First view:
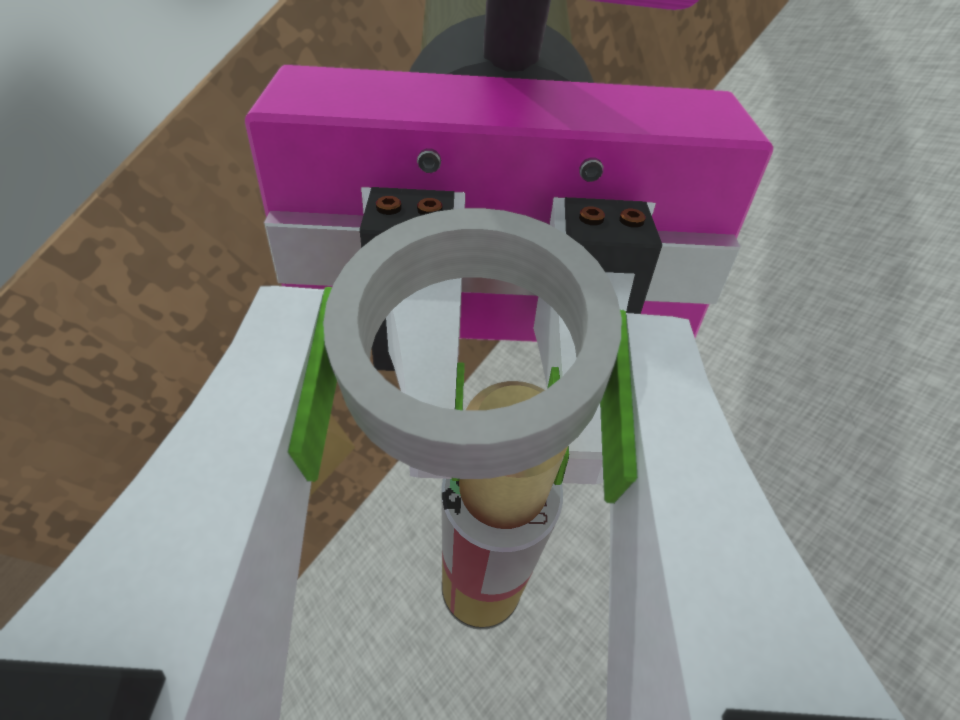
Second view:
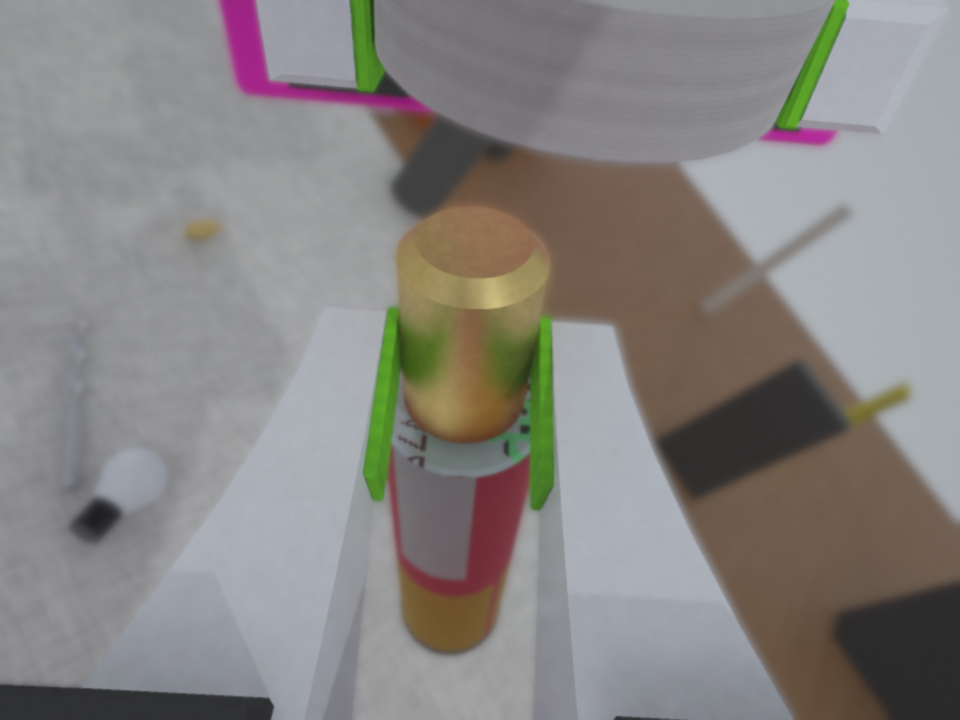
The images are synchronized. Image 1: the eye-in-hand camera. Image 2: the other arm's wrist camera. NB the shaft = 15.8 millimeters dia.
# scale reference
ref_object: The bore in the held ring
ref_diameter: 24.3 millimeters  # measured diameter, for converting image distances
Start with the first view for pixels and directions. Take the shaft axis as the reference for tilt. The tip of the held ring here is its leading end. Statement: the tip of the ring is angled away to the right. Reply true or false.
true
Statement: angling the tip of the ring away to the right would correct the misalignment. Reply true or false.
false
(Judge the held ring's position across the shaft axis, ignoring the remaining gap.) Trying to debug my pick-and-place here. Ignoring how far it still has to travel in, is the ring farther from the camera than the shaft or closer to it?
Closer
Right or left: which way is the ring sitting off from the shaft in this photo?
left
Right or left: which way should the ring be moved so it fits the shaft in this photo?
right
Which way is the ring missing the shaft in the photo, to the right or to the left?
It's missing it to the left.
